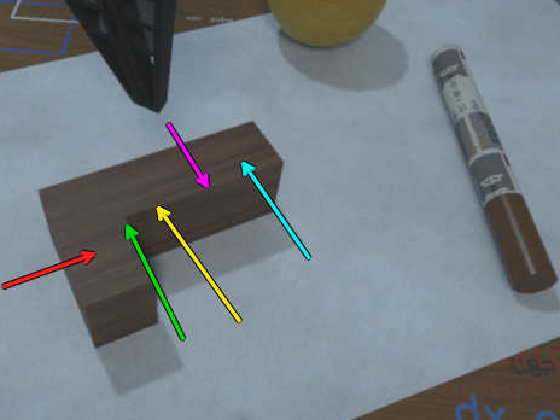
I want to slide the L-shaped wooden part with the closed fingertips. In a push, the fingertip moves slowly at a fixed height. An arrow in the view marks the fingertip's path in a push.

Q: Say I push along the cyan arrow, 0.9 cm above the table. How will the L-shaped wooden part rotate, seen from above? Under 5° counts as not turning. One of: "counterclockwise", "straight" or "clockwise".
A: counterclockwise
